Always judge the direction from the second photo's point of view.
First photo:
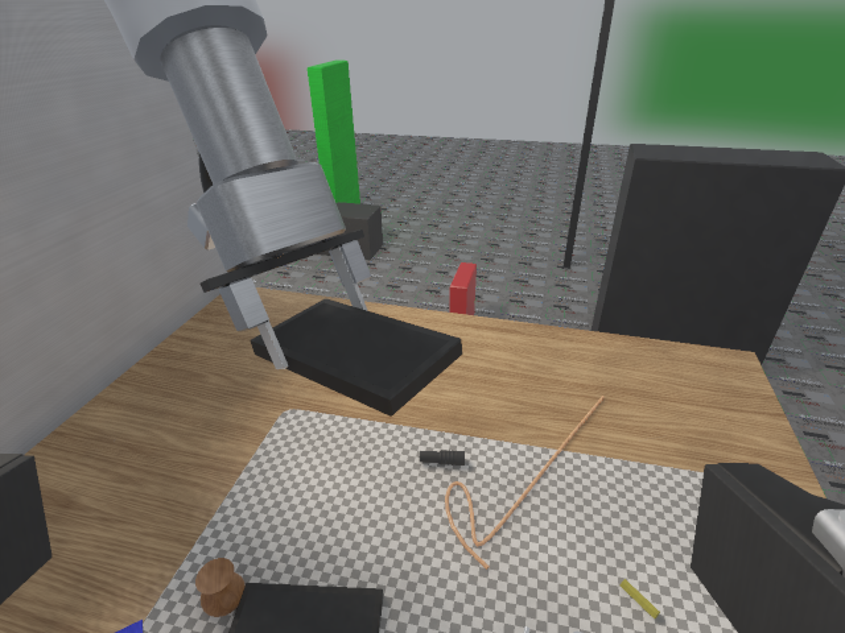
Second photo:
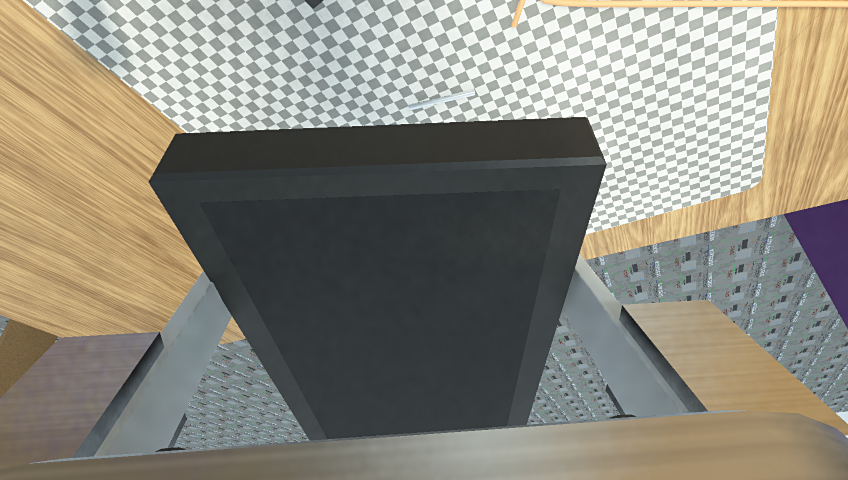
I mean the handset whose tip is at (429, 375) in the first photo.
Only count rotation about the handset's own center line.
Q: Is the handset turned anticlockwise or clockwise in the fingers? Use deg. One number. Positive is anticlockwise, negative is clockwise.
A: -4
